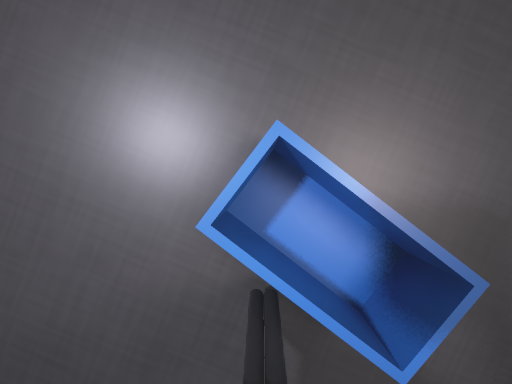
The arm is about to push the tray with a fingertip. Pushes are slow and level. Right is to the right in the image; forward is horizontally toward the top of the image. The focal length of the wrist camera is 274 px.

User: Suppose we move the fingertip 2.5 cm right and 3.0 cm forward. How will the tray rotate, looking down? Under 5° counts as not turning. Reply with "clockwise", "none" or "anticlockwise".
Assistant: none
